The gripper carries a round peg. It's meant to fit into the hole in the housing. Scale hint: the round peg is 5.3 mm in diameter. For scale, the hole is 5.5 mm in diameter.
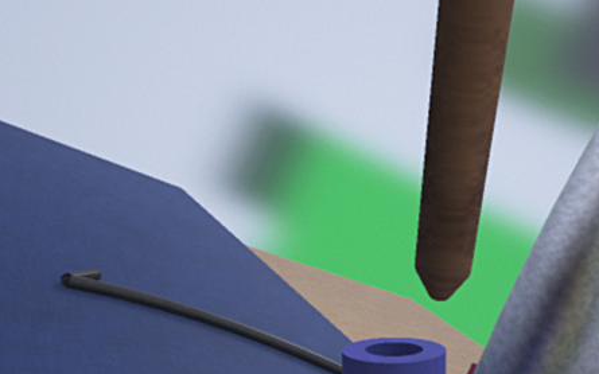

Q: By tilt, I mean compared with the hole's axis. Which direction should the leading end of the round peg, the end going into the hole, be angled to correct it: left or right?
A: right
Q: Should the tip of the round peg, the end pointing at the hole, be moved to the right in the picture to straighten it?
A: Yes
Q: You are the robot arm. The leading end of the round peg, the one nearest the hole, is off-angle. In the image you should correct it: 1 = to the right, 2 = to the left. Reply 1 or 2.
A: 1
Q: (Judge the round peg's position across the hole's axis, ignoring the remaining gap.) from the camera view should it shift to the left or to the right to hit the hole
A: to the left
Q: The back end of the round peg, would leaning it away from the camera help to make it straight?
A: Yes
